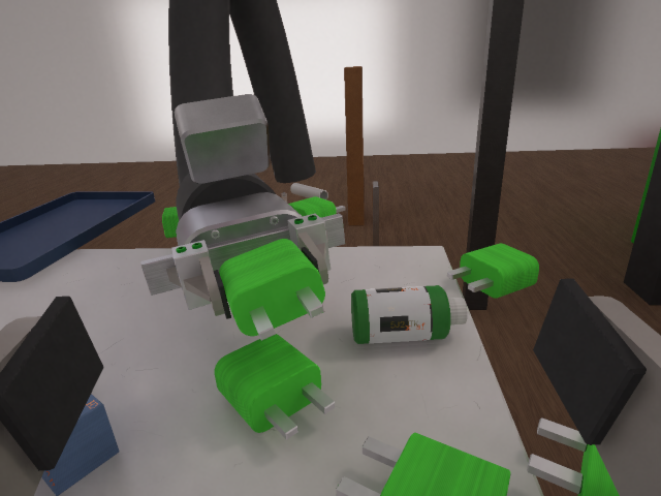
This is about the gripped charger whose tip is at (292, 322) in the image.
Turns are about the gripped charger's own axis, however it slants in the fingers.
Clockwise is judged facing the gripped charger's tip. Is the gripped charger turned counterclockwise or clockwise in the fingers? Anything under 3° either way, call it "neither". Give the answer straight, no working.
counterclockwise
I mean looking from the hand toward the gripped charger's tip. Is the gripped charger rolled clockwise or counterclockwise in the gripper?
clockwise
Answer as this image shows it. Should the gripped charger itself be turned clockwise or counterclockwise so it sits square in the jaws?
clockwise
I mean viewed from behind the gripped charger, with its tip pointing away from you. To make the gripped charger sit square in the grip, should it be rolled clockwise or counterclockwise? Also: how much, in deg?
counterclockwise, 8°
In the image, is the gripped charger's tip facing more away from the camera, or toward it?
toward
